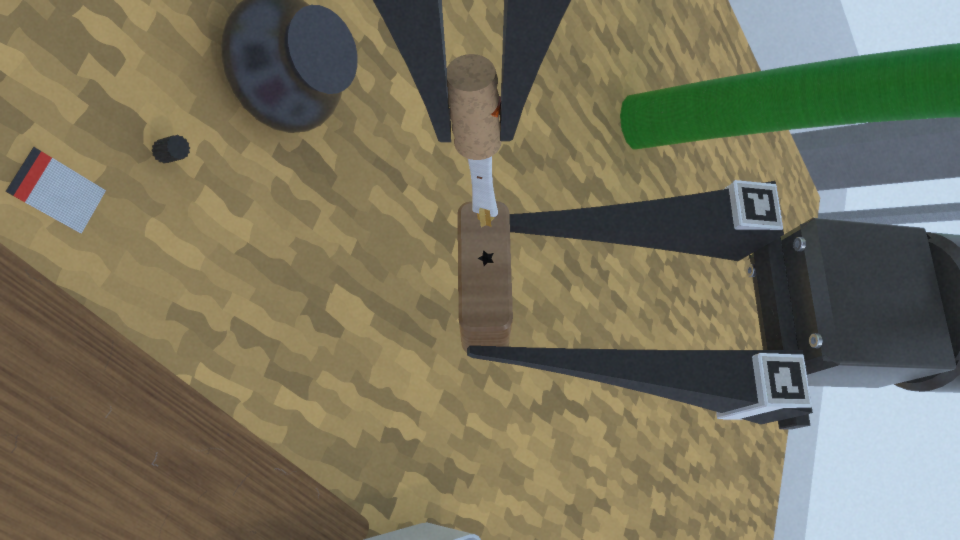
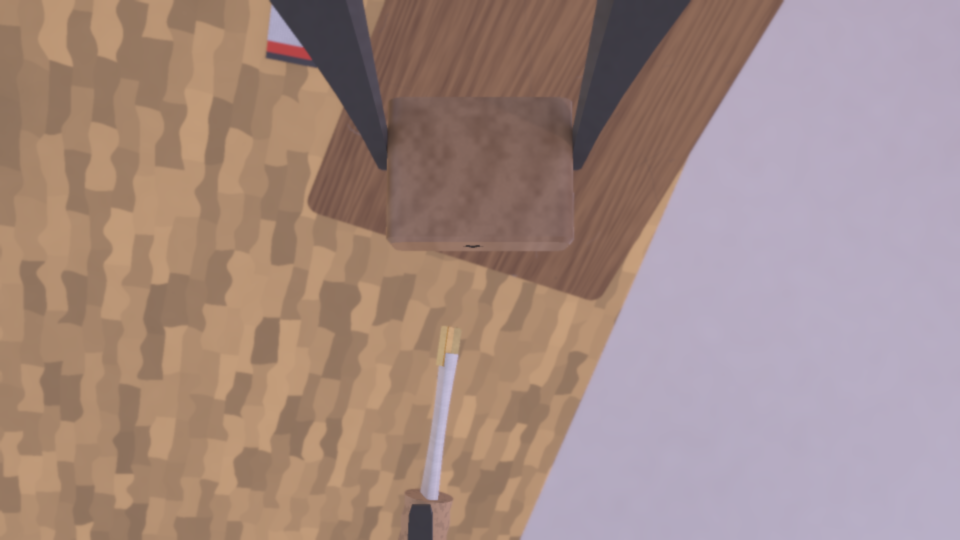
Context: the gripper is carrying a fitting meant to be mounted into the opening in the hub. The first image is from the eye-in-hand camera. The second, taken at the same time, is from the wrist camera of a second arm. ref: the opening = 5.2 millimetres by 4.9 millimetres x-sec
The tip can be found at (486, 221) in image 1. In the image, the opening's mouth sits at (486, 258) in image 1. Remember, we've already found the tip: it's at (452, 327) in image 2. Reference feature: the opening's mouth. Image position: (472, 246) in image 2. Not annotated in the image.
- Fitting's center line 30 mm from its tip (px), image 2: (433, 465)

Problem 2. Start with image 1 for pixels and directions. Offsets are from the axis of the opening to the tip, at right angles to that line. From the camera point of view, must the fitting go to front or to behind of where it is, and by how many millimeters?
To front, 4 mm

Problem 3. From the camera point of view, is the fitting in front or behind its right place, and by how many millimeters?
Behind, 4 mm

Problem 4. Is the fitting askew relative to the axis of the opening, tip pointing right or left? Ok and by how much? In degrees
Right, 3.4°
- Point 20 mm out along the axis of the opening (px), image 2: (472, 337)
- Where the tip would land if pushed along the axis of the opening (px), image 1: (485, 244)
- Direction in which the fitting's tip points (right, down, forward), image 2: [0.14, -0.99, 0.06]

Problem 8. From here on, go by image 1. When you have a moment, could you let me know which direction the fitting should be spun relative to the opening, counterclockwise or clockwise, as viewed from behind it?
Counterclockwise

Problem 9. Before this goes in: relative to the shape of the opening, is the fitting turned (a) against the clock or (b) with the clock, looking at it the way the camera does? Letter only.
b
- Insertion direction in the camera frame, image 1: [0.00, 0.32, 0.95]
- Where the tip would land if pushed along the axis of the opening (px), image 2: (453, 246)
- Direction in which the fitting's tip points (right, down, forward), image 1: [0.06, 0.45, 0.89]
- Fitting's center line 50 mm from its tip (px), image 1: (473, 102)

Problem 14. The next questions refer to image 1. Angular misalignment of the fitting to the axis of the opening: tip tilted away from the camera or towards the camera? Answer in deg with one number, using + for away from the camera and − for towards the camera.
-7.8

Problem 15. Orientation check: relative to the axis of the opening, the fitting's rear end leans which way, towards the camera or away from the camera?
Away
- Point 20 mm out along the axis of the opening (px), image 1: (486, 232)

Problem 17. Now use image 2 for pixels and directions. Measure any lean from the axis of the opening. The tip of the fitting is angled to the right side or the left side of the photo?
It is angled to the right side.
